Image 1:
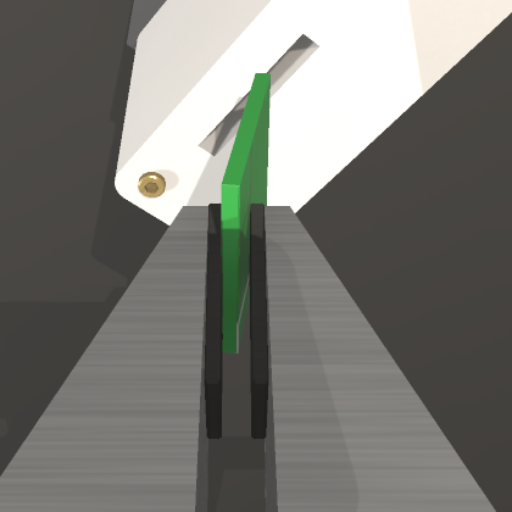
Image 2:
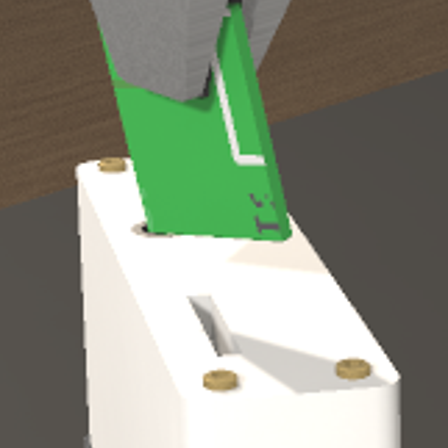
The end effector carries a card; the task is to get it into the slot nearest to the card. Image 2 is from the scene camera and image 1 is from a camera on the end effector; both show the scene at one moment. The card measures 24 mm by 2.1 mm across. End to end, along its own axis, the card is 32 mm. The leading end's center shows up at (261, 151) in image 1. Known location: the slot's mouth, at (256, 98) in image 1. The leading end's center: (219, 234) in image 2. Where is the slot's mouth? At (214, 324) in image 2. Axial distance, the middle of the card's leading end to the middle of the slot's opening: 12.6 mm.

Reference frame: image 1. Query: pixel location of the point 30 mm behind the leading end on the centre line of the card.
(232, 265)
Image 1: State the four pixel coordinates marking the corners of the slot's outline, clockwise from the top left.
(303, 33), (320, 46), (214, 156), (198, 145)
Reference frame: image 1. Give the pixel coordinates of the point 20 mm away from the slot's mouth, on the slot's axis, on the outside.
(258, 175)
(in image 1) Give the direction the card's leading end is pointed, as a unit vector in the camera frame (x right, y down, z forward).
[0.14, -0.57, 0.81]
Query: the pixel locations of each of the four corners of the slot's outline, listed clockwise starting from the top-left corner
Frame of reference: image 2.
(186, 296), (210, 294), (243, 354), (217, 356)
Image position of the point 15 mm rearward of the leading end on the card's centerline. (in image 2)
(194, 129)
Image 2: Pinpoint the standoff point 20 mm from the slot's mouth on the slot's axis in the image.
(209, 181)
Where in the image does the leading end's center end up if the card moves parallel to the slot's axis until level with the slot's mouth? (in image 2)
(222, 324)
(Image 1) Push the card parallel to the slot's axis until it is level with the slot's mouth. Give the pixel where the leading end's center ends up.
(260, 104)
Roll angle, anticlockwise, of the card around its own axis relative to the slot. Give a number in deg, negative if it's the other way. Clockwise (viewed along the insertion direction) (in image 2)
39
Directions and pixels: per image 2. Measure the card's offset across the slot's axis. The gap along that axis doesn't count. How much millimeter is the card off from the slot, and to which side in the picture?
1.2 mm to the right
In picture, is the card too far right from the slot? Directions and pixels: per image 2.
Yes
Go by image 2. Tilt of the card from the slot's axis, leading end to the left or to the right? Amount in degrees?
right, 11°
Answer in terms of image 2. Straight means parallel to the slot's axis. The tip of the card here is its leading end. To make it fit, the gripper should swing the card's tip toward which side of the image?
Left
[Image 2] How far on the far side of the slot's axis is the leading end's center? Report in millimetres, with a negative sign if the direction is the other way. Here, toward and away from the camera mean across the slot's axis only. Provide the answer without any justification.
-0.3
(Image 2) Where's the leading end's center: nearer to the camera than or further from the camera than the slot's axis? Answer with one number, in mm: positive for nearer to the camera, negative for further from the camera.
0.3
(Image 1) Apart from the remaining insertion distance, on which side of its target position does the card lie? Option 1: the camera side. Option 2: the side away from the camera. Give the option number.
2
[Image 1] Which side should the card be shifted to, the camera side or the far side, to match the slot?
The camera side, 1.1 mm.
